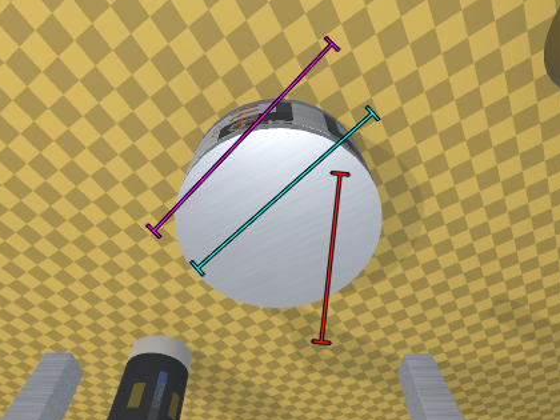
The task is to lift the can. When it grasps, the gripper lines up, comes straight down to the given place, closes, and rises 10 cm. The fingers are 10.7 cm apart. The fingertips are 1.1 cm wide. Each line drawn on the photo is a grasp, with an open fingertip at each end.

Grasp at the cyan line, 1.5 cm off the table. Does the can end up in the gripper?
Yes.
